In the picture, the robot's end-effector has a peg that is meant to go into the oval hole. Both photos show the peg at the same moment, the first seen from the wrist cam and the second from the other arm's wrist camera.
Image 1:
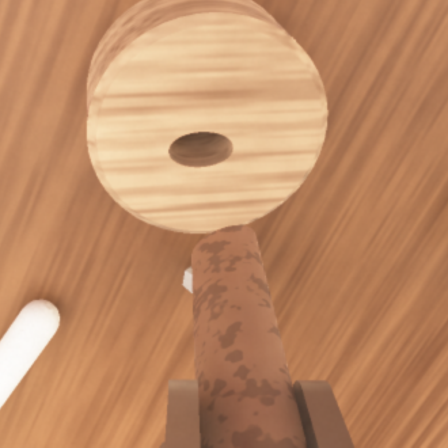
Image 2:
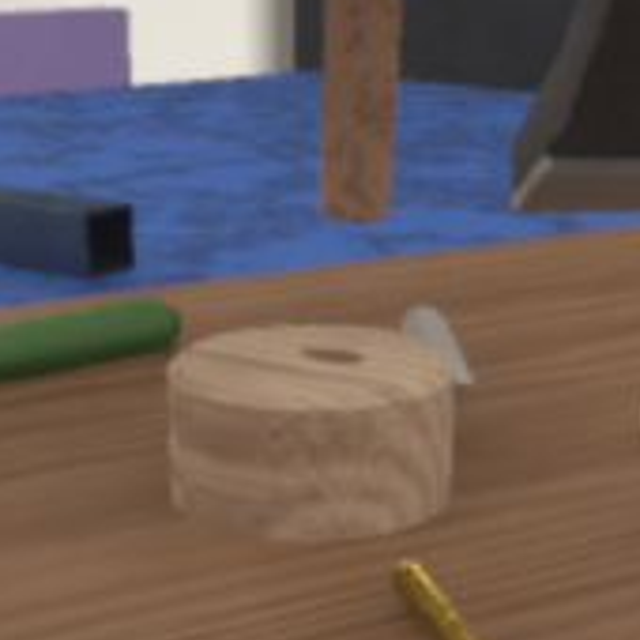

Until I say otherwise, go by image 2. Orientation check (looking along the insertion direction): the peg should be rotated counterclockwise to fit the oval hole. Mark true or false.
False
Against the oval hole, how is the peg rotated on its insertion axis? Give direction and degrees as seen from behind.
Anticlockwise 28.8°
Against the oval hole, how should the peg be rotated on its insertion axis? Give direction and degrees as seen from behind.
Clockwise 28.8°
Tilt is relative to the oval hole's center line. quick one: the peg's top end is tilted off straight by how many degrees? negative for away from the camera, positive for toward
+10.9°
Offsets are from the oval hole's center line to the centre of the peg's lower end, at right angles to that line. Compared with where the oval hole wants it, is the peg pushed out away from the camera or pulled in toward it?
Pushed out
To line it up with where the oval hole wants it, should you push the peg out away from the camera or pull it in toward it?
Pull in
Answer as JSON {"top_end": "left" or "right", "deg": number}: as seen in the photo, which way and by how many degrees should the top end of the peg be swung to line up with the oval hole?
{"top_end": "left", "deg": 1.5}
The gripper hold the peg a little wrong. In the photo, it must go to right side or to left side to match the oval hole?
Left side
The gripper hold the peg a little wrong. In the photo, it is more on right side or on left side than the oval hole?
Right side
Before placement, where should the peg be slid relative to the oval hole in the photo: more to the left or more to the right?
It should be slid more to the left.
